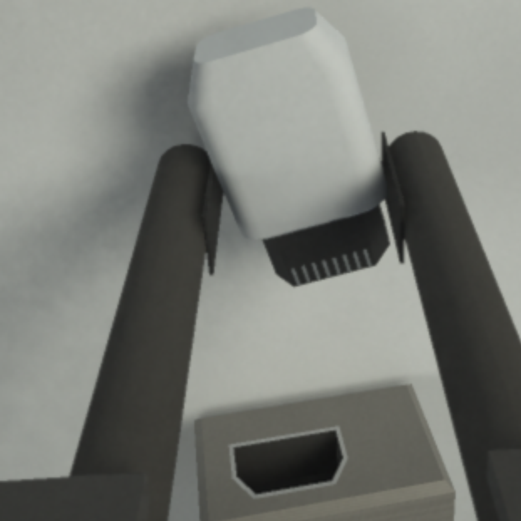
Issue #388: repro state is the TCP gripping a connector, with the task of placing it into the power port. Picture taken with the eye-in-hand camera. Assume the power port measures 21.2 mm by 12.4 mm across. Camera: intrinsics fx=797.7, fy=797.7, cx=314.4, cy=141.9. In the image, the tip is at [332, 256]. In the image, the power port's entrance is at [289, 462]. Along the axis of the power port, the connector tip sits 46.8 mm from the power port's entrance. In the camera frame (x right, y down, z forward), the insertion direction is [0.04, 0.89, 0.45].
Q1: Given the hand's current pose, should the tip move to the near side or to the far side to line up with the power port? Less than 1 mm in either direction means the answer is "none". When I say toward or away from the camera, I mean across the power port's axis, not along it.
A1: Near side
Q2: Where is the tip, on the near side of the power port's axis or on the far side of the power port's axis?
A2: Far side
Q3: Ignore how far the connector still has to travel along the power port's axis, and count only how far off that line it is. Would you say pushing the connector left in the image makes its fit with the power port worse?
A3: No
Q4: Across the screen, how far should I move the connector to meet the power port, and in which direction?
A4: 10 mm to the left
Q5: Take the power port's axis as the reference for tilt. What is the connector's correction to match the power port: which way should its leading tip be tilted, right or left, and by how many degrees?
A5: Left, 14 degrees
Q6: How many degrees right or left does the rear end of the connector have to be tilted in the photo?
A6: 14° right.
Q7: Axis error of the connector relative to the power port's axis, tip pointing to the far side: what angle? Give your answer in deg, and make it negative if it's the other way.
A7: 2
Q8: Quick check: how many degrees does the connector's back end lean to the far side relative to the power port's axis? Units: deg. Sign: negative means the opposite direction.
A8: -2
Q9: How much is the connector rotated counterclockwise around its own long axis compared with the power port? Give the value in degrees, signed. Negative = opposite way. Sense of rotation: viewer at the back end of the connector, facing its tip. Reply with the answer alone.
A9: -8
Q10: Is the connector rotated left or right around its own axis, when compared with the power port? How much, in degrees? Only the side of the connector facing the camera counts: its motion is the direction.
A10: 8° left
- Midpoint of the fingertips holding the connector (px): [300, 162]
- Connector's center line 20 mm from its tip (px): [299, 160]
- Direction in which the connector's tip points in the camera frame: [0.28, 0.84, 0.46]
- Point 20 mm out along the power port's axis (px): [283, 385]
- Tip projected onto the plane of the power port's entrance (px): [340, 451]
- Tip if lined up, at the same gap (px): [274, 266]
